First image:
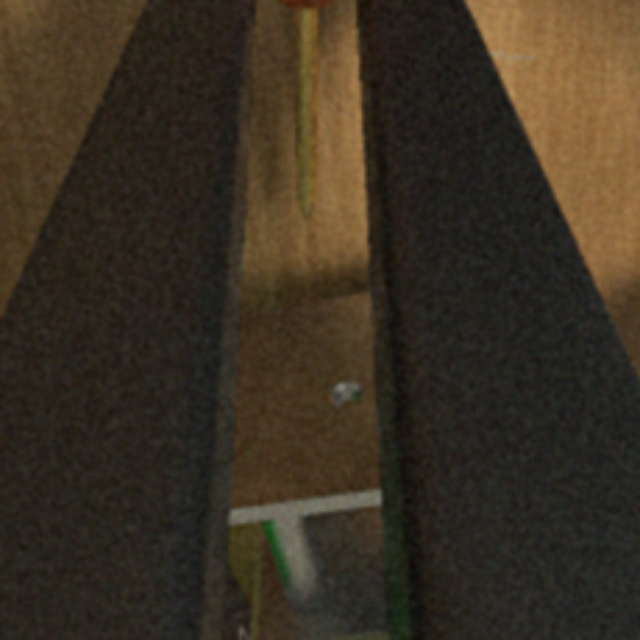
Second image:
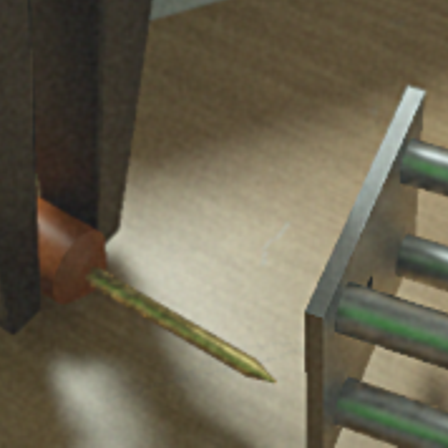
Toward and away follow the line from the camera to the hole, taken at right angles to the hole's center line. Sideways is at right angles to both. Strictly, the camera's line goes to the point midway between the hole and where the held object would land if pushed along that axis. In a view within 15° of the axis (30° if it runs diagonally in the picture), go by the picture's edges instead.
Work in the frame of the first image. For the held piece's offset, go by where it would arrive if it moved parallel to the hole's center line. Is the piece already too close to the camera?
No

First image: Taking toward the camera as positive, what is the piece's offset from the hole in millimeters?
-18.8 mm

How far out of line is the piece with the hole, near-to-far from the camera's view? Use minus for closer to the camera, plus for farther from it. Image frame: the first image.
+18.8 mm

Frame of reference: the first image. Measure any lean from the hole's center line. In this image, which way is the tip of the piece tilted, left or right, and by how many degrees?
Left, 13 degrees
